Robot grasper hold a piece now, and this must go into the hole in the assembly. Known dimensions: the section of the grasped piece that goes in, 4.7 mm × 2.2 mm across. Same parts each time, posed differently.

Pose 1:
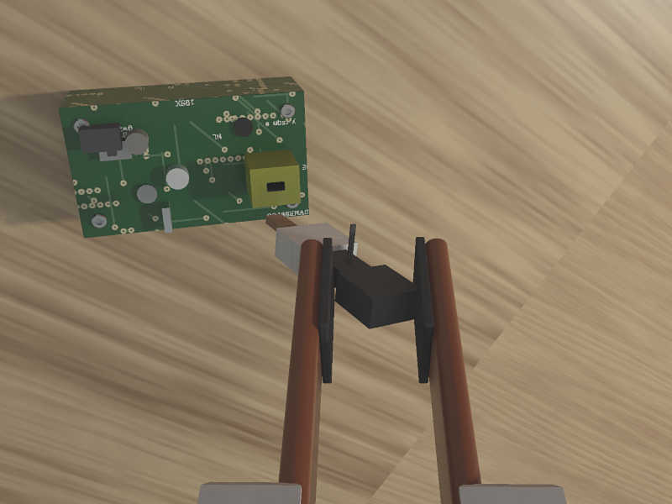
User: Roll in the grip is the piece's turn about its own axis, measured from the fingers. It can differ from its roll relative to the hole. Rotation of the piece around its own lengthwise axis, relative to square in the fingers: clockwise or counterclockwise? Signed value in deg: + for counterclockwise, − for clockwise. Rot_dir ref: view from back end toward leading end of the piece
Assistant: -7.9

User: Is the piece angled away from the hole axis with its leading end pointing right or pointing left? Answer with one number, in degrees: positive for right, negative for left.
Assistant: -17.4
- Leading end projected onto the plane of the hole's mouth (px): [262, 190]
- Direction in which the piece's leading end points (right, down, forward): [-0.52, -0.37, 0.77]

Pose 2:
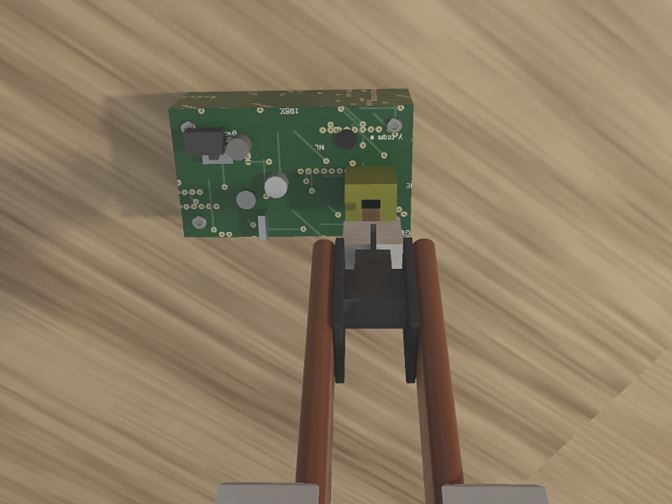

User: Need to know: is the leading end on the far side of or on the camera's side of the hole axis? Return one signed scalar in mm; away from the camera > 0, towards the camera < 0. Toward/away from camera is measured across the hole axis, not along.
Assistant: 0

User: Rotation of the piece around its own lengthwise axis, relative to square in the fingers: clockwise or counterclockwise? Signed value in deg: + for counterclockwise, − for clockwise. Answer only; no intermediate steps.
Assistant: 0.0

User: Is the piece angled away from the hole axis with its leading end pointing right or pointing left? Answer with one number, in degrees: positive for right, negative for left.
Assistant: 0.0
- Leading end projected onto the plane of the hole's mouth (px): [370, 204]
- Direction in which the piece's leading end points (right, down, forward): [0.03, -0.41, 0.91]

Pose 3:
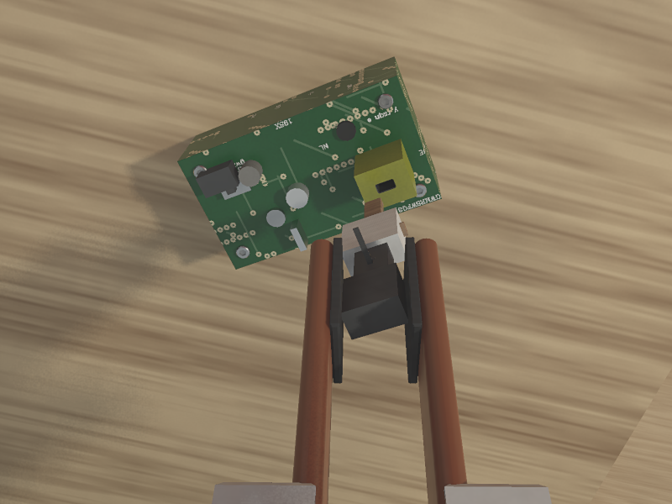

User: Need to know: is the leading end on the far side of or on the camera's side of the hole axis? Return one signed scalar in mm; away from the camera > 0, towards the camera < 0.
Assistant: +1

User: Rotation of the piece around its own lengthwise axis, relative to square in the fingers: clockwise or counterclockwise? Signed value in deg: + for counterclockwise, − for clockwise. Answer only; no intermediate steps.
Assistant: +20.3

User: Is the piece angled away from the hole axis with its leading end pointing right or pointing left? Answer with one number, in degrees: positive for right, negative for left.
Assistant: 0.0
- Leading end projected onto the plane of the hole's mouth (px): [373, 191]
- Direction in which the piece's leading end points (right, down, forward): [0.05, -0.47, 0.88]

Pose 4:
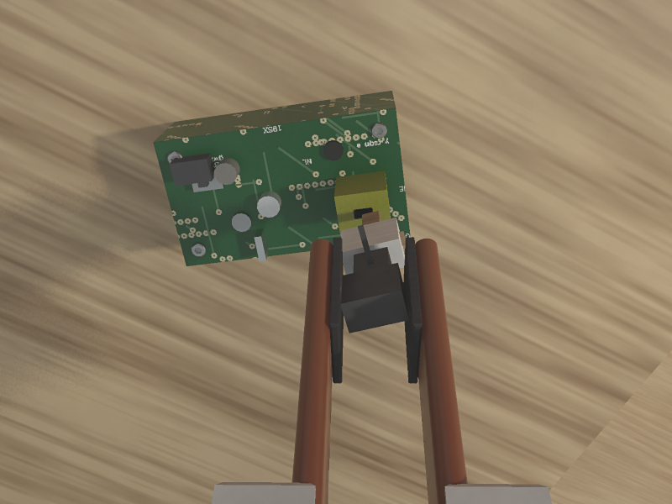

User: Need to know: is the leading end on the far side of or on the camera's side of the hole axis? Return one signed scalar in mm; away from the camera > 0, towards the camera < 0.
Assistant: 0

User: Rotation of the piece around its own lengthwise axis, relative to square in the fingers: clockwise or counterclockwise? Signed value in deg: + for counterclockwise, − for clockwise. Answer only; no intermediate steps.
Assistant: +13.9

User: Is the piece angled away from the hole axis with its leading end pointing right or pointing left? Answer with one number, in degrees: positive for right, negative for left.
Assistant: 0.0
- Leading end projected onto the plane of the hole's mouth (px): [371, 212]
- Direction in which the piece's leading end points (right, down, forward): [0.04, -0.39, 0.92]

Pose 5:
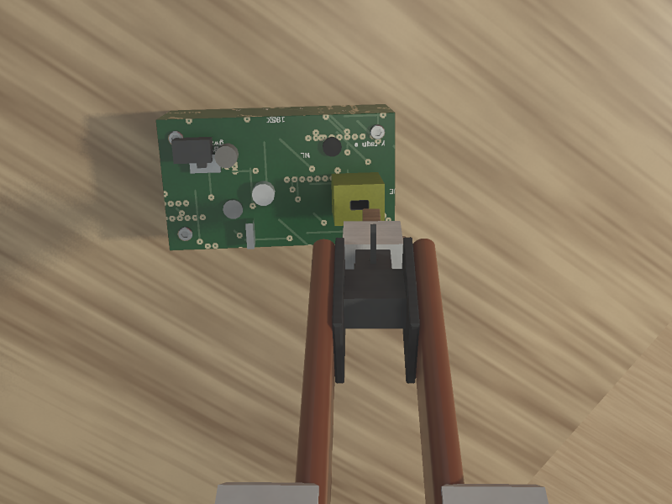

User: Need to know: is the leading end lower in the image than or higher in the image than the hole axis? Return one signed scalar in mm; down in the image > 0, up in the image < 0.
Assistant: -1

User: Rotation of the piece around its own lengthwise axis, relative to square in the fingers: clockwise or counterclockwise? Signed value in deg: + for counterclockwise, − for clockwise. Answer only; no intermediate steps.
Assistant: 0.0

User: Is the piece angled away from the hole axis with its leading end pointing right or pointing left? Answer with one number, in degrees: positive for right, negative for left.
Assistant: +4.8
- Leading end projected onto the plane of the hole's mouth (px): [367, 202]
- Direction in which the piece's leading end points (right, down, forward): [0.03, -0.41, 0.91]
